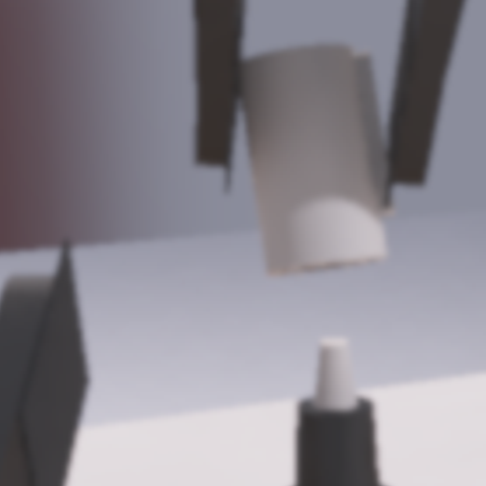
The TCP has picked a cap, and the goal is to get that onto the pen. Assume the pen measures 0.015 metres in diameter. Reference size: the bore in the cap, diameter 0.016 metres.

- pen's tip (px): (333, 341)
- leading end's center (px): (327, 267)
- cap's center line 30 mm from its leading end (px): (298, 79)
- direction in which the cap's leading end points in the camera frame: [0.15, 0.99, -0.03]
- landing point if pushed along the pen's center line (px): (329, 358)
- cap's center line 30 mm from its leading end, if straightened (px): (322, 75)
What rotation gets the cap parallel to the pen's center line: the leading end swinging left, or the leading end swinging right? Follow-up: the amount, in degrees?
left, 7°
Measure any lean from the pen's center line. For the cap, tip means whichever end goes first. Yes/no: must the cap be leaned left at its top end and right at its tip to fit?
no
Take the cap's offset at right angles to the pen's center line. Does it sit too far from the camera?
No.
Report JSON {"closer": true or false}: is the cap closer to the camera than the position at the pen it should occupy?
{"closer": true}
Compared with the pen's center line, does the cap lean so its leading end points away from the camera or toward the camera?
toward
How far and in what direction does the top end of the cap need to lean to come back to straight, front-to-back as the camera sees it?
13° toward the camera
